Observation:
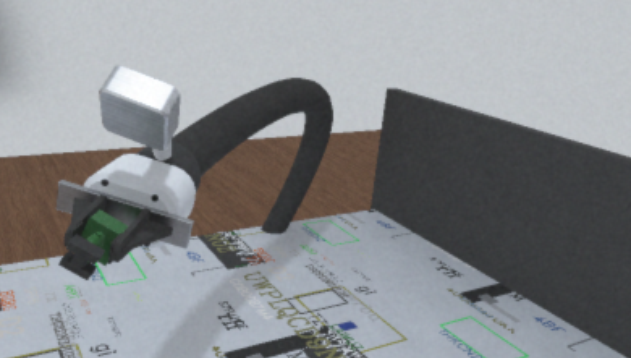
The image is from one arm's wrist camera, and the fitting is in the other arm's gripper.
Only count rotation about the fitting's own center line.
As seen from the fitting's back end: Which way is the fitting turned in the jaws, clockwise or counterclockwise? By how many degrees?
counterclockwise, 15.4°
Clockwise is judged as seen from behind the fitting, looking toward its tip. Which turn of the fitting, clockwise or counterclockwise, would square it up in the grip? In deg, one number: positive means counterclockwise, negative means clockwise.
-15.4
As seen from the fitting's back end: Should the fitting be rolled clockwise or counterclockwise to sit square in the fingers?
clockwise
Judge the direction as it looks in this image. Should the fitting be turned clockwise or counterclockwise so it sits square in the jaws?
counterclockwise
